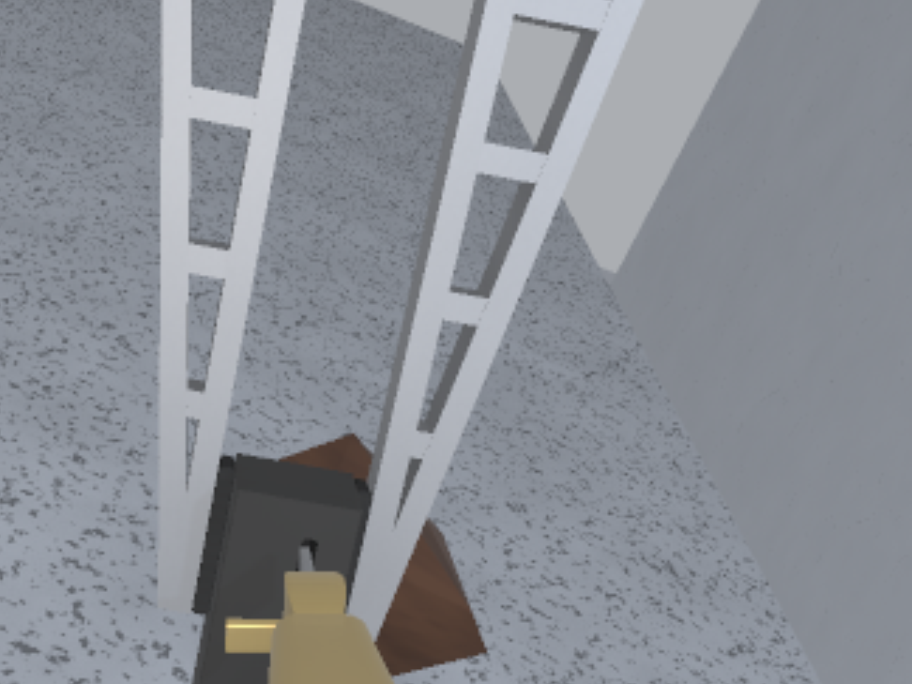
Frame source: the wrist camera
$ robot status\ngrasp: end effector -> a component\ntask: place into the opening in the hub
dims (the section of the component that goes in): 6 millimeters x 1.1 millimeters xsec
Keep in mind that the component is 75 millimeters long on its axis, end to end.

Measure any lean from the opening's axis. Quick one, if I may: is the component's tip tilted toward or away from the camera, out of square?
Away
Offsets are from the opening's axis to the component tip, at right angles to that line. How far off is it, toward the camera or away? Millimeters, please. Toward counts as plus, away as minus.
+2 mm
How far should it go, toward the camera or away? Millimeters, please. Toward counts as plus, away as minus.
-2 mm
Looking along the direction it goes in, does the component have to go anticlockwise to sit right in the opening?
No
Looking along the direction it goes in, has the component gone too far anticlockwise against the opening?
Yes
